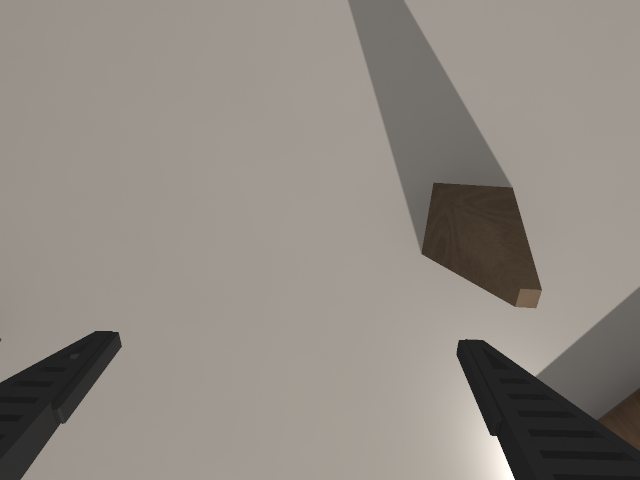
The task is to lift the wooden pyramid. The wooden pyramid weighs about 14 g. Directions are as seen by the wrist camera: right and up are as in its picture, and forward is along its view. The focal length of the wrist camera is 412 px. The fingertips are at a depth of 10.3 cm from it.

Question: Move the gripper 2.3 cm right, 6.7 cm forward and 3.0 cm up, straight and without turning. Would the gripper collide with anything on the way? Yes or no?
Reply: Yes

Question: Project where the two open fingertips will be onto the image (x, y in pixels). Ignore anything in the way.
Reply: (254, 228) and (458, 232)

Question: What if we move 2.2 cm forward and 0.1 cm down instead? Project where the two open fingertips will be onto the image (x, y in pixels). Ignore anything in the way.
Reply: (156, 324) and (432, 330)

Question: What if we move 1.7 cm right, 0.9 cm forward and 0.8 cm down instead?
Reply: (199, 357) and (507, 365)

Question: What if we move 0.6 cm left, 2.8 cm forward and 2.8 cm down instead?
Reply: (145, 404) and (408, 412)

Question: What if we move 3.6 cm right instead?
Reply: (263, 338) and (601, 346)

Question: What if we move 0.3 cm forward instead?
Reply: (127, 335) and (452, 343)

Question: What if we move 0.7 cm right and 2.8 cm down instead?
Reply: (149, 451) and (487, 461)

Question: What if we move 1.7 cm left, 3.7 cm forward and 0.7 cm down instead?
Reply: (123, 334) and (370, 339)

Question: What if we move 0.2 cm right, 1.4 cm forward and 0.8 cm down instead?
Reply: (152, 354) and (448, 361)
